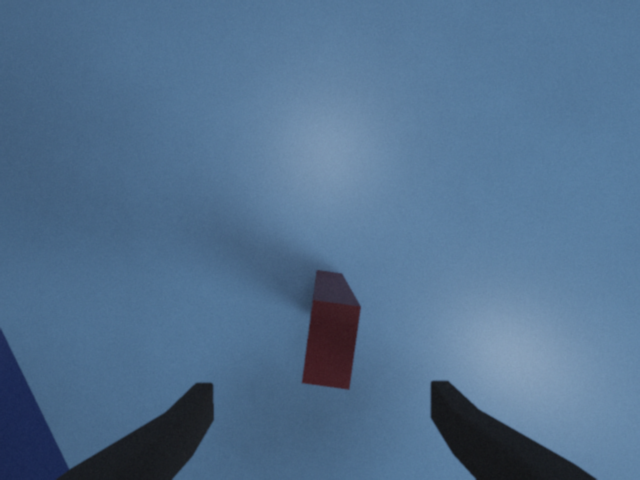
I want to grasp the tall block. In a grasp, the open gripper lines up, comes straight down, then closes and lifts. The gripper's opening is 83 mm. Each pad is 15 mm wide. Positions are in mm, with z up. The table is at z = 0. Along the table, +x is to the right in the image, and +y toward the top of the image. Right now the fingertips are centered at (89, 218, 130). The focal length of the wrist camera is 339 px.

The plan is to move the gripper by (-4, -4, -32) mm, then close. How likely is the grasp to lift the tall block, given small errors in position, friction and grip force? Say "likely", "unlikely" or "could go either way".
could go either way
